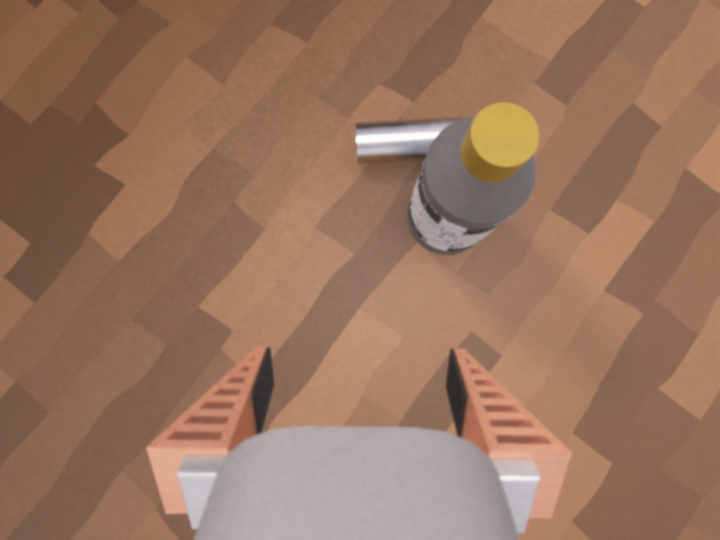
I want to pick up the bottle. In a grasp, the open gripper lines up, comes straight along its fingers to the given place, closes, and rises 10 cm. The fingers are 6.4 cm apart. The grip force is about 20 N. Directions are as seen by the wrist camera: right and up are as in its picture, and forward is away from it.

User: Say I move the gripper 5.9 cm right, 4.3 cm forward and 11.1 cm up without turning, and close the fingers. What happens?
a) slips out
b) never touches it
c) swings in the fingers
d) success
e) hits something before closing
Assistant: d

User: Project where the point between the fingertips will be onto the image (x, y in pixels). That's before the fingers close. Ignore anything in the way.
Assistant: (486, 106)

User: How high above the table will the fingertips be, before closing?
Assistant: 10.7 cm

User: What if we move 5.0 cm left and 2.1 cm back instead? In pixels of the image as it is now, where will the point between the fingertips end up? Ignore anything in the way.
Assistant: (202, 381)

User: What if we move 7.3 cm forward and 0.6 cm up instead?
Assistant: (360, 324)

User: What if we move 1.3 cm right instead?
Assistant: (394, 365)

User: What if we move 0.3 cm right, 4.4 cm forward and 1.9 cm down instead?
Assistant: (367, 387)

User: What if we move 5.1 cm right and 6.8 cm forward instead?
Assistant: (457, 338)

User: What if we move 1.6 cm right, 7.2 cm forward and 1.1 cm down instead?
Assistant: (390, 357)

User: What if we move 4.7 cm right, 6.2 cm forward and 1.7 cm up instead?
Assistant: (453, 306)

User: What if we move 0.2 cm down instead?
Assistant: (360, 372)
